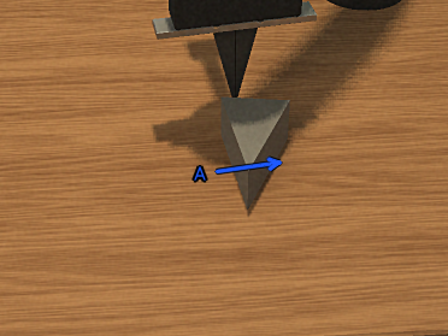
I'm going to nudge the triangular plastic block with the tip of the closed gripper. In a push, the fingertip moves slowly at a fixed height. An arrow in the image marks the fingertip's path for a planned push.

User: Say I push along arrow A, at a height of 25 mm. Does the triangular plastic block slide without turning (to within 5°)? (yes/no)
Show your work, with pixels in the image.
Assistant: The push goes from [217, 171] to [279, 162].
In the image, it goes mostly right.
The center of mass is at [252, 140]. Projected to the push's height, it's at [252, 133].
The push's line passes below the center of mass.
Pushing right, below the center of mass, turns it counterclockwise.
Answer: no
